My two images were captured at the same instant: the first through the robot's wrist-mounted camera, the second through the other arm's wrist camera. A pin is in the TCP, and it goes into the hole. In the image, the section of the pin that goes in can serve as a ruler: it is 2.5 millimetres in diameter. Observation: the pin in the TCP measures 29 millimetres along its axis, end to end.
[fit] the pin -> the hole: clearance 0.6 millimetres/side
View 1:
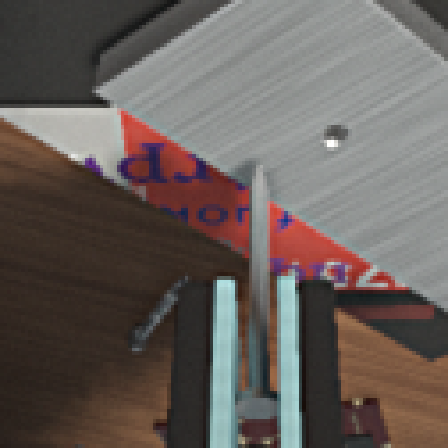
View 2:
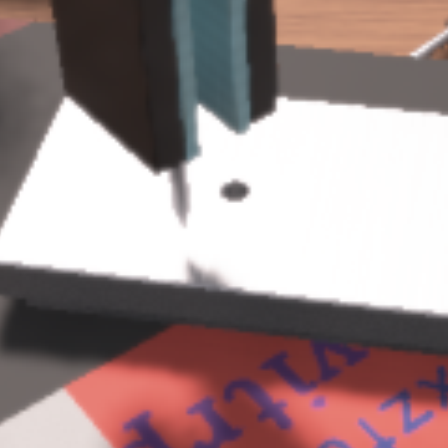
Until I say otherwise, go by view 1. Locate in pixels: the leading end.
[259, 165]

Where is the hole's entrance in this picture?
[334, 135]

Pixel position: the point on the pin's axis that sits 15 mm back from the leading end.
[258, 276]

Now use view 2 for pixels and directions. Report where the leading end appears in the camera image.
[183, 228]

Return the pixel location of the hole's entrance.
[235, 190]

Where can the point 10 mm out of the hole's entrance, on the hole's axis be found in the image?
[231, 133]

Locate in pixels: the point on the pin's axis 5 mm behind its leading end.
[180, 200]

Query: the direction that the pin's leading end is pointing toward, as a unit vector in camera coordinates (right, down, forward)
[0.01, 0.78, 0.63]

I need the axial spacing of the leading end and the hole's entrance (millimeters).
2.1

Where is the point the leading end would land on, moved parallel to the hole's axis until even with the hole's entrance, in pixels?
[184, 240]

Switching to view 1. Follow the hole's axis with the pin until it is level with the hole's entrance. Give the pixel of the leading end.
[259, 151]

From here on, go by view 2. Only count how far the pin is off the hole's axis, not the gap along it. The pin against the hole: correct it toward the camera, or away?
away

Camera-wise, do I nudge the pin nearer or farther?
farther

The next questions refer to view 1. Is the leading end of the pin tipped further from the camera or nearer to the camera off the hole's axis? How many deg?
0°
